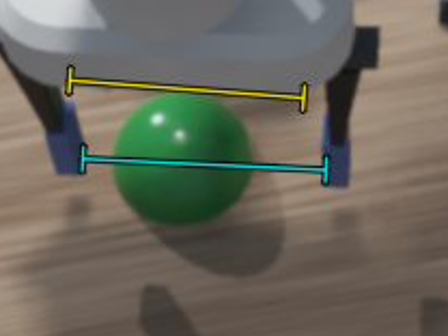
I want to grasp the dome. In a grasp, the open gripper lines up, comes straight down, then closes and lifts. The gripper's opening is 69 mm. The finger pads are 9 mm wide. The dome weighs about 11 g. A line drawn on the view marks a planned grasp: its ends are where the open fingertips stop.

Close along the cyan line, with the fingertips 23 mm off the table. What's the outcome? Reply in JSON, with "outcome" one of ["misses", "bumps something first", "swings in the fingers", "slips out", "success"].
{"outcome": "misses"}
